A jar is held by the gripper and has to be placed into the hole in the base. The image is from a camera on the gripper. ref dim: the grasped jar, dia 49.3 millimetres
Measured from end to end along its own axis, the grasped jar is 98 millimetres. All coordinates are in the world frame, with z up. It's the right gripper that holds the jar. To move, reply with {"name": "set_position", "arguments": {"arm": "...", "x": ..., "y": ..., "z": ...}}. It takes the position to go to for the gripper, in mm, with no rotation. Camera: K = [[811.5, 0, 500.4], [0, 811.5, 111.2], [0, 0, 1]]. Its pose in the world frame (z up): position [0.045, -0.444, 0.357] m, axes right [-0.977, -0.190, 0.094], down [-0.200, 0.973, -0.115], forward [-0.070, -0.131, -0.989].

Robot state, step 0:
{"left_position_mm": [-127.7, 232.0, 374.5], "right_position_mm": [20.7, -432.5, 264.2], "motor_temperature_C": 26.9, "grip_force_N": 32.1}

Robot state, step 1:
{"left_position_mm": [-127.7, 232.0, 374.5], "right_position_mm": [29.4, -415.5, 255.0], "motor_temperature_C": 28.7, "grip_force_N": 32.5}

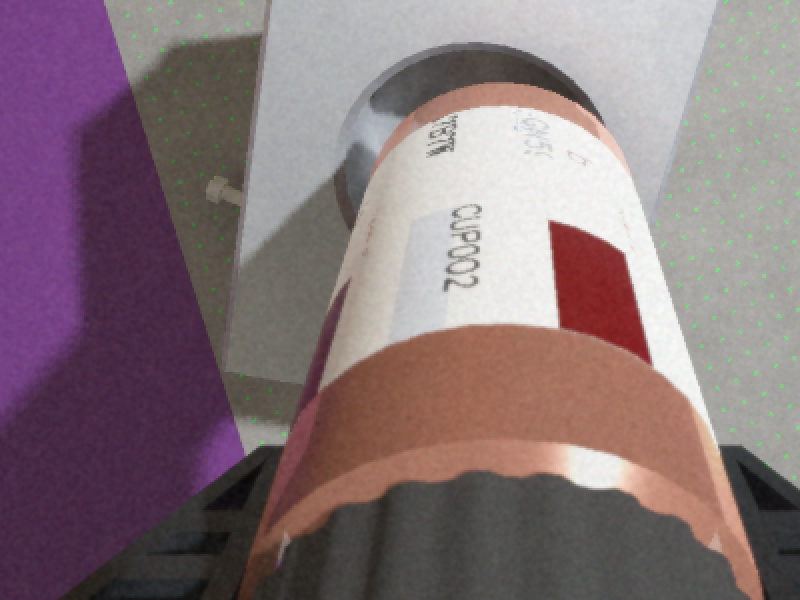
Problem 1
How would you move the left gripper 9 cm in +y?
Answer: {"name": "set_position", "arguments": {"arm": "left", "x": -127.7, "y": 322.0, "z": 374.5}}
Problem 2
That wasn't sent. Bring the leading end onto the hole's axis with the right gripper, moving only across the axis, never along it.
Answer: {"name": "set_position", "arguments": {"arm": "right", "x": 34.7, "y": -415.5, "z": 255.0}}
